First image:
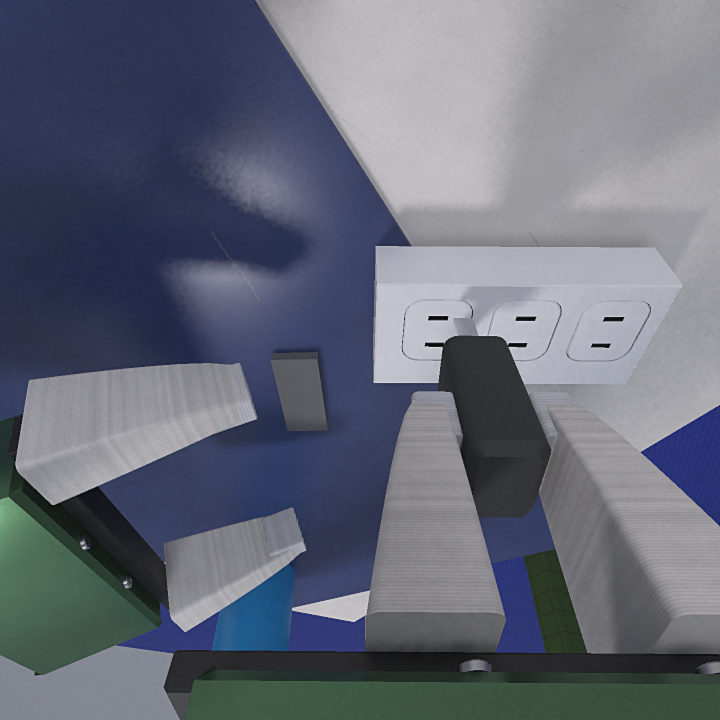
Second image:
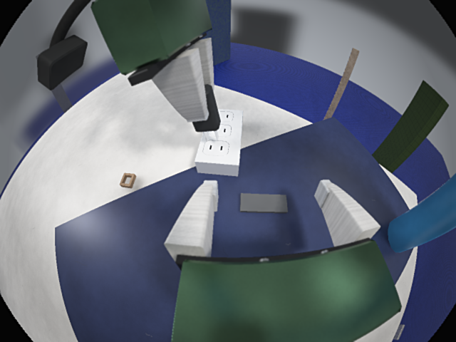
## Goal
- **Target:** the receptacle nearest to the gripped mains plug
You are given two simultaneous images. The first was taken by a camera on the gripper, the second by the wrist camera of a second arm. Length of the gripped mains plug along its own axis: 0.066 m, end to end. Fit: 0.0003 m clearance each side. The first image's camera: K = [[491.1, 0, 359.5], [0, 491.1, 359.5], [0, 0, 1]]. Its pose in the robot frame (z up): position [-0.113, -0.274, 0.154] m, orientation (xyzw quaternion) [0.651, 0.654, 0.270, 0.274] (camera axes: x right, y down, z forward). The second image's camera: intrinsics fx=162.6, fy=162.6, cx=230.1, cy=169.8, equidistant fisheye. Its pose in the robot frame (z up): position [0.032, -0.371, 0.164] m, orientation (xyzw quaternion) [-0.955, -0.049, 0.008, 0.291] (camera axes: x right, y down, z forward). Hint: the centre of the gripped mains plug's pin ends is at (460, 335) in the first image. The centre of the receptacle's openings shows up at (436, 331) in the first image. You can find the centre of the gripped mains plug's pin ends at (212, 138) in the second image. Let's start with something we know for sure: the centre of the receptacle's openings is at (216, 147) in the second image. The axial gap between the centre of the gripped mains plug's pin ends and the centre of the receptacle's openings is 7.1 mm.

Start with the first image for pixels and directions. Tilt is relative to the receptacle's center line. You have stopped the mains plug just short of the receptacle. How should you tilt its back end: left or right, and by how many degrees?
Left, 2°
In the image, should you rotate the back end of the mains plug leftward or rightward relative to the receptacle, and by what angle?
Leftward, 2°
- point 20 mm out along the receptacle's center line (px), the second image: (215, 135)
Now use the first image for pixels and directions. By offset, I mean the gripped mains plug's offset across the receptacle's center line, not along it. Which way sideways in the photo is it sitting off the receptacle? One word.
right
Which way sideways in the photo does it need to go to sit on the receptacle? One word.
left
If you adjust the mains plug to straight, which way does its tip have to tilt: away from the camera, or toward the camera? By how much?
Toward the camera, 9 degrees
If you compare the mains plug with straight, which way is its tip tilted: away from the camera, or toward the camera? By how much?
Away from the camera, 9 degrees
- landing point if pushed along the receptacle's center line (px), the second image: (213, 143)
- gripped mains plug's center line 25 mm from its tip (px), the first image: (473, 380)
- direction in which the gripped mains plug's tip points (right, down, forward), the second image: [0.15, 0.56, 0.81]
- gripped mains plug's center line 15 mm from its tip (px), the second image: (209, 129)
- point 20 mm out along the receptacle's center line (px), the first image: (442, 372)
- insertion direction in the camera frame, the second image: [-0.01, 0.56, 0.83]
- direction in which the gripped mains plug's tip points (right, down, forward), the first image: [0.01, -0.58, 0.81]
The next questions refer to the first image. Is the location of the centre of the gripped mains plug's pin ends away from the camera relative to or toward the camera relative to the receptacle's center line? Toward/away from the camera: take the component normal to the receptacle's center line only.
toward
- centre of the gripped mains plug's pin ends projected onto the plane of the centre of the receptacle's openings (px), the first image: (457, 321)
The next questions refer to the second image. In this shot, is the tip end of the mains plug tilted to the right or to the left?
It's tilted to the right.
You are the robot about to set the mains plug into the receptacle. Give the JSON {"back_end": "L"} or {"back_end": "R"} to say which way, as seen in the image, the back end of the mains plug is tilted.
{"back_end": "L"}
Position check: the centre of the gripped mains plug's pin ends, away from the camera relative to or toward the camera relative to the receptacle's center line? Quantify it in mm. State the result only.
8 mm away
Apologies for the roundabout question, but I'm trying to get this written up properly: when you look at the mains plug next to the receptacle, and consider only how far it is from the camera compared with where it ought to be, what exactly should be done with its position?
Move it closer to the camera
